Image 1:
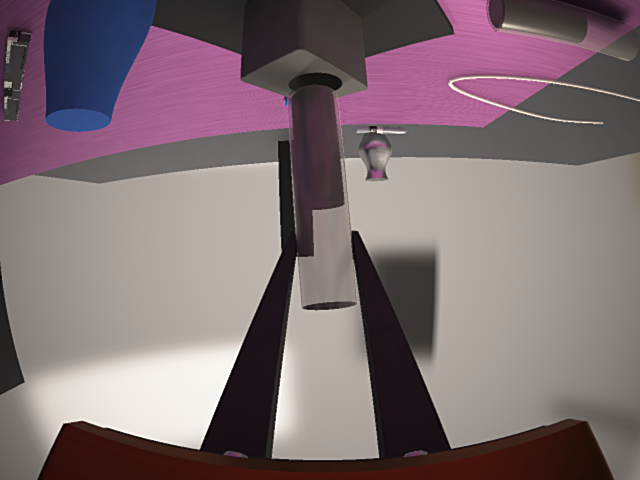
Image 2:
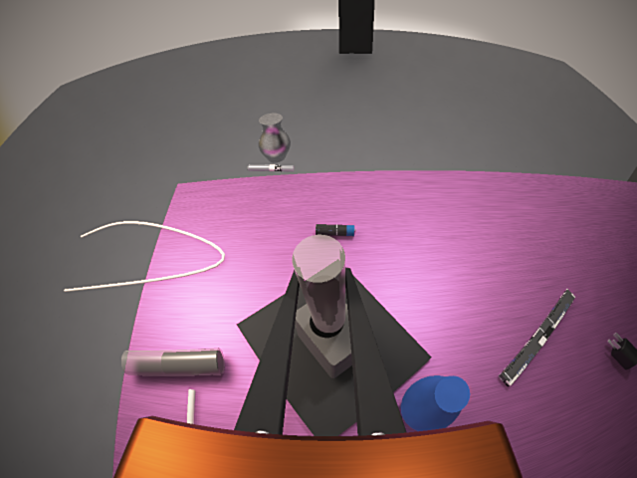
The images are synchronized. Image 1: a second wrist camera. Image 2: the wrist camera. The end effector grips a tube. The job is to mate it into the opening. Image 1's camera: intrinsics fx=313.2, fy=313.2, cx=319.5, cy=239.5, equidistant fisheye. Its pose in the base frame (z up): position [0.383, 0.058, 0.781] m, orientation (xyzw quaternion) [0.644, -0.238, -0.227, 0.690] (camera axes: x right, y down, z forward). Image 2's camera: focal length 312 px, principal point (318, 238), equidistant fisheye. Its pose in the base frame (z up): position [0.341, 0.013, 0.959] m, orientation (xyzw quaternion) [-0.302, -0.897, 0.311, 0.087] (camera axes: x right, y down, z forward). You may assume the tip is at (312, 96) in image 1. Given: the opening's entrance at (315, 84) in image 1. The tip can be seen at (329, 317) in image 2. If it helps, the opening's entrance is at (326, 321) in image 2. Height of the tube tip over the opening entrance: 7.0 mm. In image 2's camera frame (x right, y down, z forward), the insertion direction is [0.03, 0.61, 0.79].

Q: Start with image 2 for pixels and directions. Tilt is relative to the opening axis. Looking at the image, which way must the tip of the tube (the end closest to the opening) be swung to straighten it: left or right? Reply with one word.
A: left
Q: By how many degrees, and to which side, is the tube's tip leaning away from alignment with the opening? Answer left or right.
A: 3 degrees, right
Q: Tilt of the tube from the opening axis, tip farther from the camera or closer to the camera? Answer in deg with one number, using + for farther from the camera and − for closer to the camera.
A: +7
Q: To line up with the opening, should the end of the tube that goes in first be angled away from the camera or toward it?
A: toward
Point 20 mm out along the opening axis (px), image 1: (316, 116)
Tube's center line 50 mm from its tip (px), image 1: (319, 179)
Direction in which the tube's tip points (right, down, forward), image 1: [-0.08, -0.99, 0.07]
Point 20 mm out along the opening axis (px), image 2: (326, 312)
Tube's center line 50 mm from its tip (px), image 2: (325, 298)
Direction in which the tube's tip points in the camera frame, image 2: [0.08, 0.50, 0.86]
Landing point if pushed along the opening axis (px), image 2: (329, 320)
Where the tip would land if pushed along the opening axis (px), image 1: (311, 85)
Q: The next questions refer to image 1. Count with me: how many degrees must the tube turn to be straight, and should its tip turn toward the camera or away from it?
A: 7 degrees, toward the camera.
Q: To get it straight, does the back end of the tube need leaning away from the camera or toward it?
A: Away from the camera
